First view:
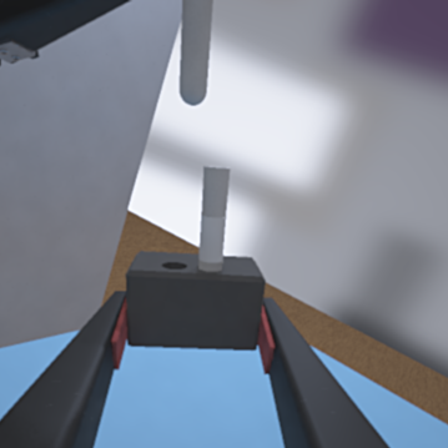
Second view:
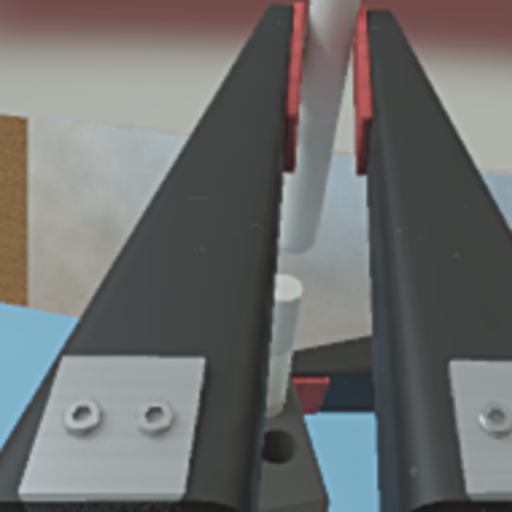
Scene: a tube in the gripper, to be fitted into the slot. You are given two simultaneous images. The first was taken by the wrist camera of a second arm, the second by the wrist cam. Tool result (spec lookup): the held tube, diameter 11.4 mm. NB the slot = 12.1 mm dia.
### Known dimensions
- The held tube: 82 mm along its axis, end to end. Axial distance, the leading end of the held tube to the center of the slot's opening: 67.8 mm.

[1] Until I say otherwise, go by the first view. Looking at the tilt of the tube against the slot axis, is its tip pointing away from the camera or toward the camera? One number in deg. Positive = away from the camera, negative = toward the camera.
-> +1
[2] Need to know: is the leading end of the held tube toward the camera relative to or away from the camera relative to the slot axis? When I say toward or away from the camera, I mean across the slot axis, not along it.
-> away
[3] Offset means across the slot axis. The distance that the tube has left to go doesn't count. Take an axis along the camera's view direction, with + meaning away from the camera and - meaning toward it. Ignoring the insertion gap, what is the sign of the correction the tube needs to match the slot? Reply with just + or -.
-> -
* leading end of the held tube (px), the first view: [192, 105]
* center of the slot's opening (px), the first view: [174, 265]
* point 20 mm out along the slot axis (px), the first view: [175, 223]
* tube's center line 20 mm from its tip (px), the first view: [195, 47]
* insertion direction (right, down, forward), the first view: [-0.07, 0.92, 0.38]
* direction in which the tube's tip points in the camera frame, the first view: [-0.08, 0.92, 0.39]
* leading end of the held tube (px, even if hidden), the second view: [293, 249]
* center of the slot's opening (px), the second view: [277, 446]
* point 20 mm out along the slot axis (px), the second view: [285, 396]
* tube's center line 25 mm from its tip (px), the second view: [307, 169]
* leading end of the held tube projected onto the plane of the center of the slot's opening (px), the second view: [264, 433]
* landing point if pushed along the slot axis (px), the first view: [185, 264]
